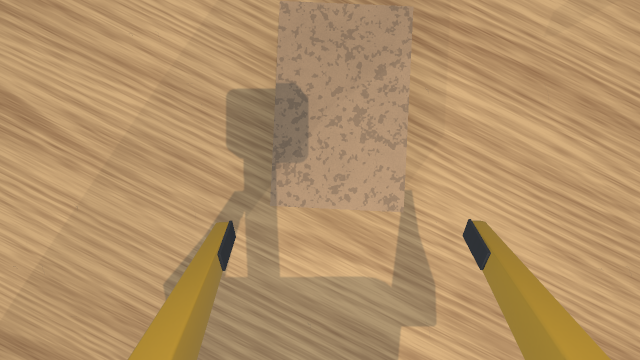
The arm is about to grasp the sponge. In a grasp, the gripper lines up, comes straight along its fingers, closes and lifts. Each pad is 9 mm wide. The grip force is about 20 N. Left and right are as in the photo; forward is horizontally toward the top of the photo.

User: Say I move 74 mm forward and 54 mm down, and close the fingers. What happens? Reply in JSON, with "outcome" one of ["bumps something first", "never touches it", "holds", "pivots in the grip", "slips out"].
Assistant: {"outcome": "holds"}

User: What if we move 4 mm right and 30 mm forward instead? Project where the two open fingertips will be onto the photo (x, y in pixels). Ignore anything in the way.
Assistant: (244, 150) and (474, 148)

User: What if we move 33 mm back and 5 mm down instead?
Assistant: (237, 308) and (459, 308)
